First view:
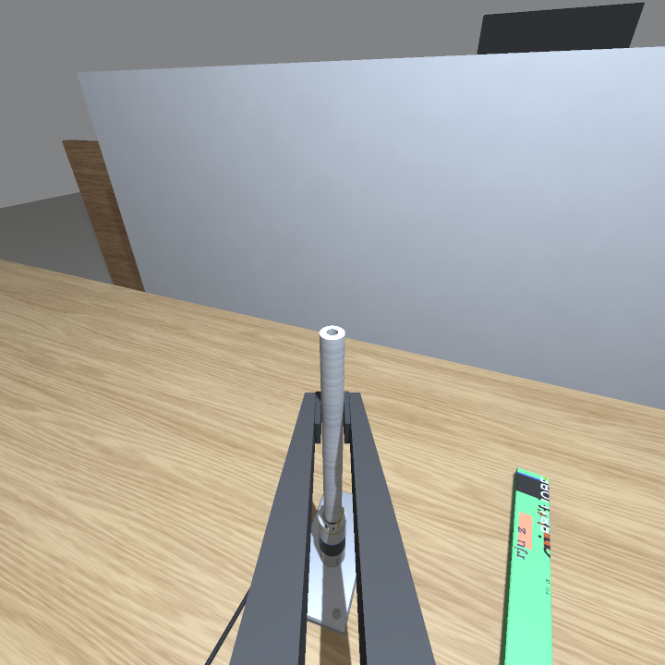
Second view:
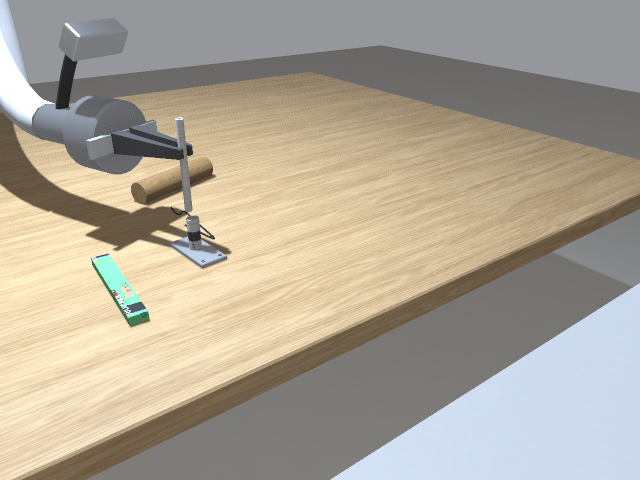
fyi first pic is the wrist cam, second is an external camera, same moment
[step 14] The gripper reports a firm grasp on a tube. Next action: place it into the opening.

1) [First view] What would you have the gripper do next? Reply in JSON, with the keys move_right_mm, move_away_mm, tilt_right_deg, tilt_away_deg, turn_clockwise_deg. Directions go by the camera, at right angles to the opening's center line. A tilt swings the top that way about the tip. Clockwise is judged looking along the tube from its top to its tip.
{"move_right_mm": -0.3, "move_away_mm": 4.2, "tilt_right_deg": 0, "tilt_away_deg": 0, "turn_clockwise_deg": 0}
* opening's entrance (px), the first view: (332, 515)
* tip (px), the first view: (332, 514)
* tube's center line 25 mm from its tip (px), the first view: (332, 481)
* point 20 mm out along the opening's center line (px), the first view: (332, 490)
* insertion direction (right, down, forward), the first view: [0.00, 0.84, 0.54]
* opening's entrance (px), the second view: (192, 217)
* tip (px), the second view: (188, 210)
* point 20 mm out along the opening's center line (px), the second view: (190, 201)
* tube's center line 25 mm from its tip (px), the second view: (186, 189)
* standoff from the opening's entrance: 8 mm
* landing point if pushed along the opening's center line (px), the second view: (189, 217)
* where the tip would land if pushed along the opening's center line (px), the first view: (332, 523)
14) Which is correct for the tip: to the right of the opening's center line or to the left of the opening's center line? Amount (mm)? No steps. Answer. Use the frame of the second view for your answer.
left, 3 mm
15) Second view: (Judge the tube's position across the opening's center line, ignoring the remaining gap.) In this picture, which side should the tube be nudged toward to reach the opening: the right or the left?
It should be nudged toward the right.
